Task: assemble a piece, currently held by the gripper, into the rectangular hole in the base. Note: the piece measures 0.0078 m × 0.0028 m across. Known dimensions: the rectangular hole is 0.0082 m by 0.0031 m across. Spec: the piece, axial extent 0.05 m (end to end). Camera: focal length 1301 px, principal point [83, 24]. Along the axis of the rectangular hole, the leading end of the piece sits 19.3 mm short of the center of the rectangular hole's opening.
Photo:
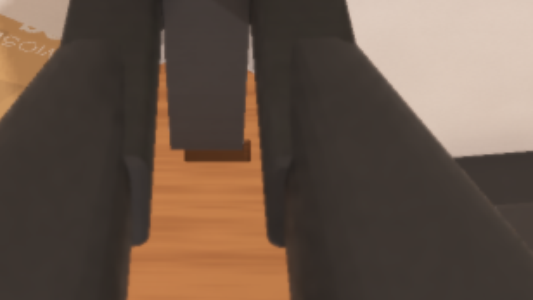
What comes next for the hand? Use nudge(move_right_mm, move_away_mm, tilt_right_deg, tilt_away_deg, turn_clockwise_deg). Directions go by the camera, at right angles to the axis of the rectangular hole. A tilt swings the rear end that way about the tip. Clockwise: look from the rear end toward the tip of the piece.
nudge(1.3, 7.4, 0, 0, 0)
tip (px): [206, 138]
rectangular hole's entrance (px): [217, 150]
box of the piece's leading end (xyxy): [170, 126, 243, 150]
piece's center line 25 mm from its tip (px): [206, 21]
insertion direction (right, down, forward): [0.08, 0.50, 0.86]
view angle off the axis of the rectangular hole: 24.4°
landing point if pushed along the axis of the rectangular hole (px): [207, 205]
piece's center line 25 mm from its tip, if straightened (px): [205, 22]
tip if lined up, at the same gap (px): [218, 78]
